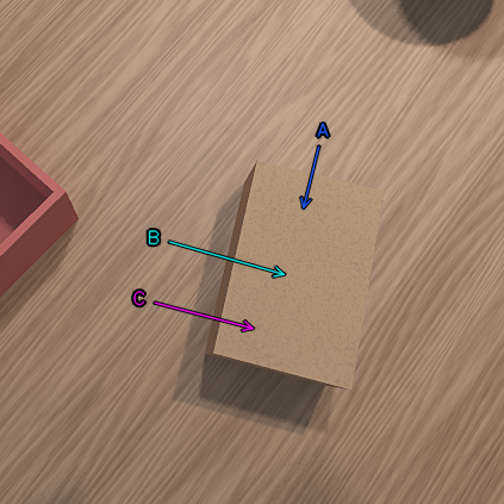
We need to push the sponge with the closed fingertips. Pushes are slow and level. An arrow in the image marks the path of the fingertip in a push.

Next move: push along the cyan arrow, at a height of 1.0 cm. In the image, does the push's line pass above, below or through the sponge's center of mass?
Through it

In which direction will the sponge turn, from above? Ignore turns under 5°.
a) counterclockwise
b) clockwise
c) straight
c
